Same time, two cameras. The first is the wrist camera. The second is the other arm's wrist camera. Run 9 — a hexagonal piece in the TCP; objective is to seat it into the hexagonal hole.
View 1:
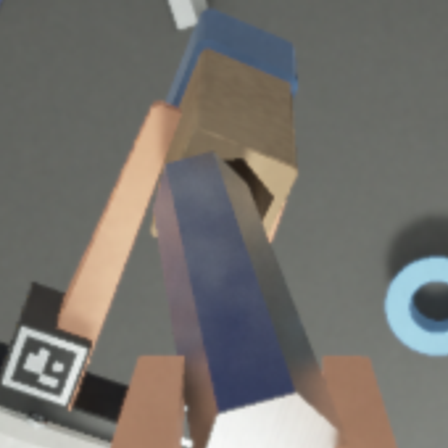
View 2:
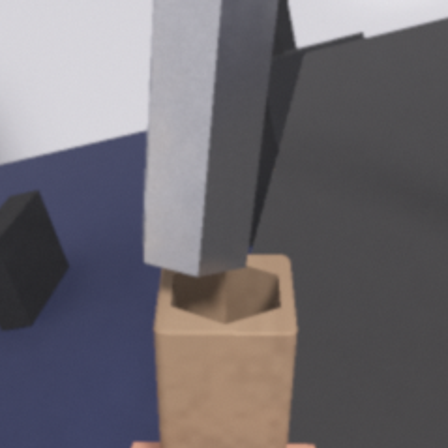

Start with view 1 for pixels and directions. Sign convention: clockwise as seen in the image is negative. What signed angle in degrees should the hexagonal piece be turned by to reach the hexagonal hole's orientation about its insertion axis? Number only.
-6
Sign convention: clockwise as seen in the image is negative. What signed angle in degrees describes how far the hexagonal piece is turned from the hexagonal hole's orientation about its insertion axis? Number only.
6
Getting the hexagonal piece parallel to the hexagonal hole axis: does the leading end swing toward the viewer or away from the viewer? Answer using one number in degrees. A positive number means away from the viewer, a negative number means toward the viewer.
-6
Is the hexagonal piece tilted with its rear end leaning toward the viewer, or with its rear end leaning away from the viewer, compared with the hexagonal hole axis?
Toward
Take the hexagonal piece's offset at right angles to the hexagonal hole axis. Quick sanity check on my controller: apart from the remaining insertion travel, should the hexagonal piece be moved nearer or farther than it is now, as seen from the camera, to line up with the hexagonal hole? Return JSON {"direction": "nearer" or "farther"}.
{"direction": "farther"}
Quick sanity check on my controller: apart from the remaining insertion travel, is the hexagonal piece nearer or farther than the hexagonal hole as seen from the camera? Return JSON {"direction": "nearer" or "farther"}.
{"direction": "nearer"}
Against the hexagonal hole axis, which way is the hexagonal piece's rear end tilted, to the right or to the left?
Right
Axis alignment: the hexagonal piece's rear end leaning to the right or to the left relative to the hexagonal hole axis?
Right
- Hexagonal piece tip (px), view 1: [200, 196]
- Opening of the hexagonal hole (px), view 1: [223, 202]
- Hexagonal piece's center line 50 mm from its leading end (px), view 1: [231, 310]
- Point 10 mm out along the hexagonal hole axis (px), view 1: [221, 226]
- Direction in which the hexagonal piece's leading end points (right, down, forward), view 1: [-0.13, -0.49, 0.86]
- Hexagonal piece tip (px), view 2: [193, 254]
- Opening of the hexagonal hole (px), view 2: [226, 290]
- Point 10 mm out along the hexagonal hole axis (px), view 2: [226, 232]
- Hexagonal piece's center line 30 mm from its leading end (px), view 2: [210, 40]
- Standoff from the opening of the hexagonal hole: 5.3 mm
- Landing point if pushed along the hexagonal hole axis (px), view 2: [193, 284]
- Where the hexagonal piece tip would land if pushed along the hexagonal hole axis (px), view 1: [201, 185]
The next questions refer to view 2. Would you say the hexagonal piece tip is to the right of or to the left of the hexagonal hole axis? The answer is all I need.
Left
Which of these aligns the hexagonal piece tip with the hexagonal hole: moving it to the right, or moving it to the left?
Right
